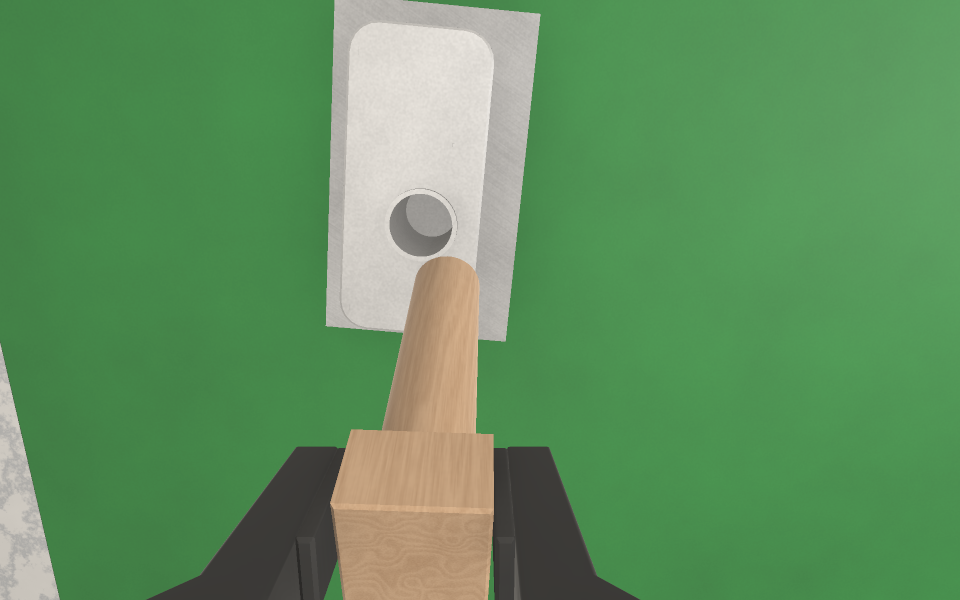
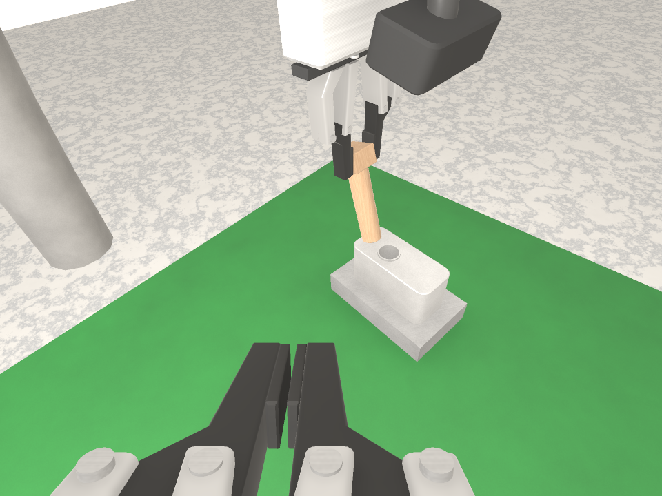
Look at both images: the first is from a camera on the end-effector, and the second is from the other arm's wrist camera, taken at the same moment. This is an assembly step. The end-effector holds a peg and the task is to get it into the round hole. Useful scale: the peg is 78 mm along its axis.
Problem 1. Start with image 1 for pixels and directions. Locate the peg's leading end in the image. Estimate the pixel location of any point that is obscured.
(447, 283)
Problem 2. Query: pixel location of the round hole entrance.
(420, 225)
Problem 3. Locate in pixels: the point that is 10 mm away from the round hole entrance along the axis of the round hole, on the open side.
(416, 230)
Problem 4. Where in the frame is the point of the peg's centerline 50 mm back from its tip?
(430, 420)
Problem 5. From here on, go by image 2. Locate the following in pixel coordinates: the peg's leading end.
(372, 238)
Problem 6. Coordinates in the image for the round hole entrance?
(389, 252)
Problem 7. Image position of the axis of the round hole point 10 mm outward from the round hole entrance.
(389, 243)
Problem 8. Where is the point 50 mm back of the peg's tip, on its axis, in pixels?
(360, 183)
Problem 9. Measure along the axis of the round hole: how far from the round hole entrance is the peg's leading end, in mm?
13.4 mm
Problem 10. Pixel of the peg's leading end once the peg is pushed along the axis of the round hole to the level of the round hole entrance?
(371, 249)
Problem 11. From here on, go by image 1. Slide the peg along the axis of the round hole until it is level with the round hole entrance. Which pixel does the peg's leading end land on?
(449, 272)
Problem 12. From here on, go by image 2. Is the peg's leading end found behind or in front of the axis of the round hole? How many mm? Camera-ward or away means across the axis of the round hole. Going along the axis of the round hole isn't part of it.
behind, 1.0 mm
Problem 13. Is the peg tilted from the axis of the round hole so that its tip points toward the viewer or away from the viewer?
toward
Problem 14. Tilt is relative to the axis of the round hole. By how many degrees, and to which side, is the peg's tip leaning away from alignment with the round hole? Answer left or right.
13 degrees, right
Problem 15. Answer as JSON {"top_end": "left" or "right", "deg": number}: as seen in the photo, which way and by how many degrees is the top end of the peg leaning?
{"top_end": "left", "deg": 13}
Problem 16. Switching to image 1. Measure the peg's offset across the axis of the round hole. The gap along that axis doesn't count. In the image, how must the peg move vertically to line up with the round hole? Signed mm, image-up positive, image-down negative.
+12.6 mm
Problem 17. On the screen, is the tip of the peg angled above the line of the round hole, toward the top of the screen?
Yes
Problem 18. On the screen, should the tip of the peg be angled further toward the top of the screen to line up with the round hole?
No
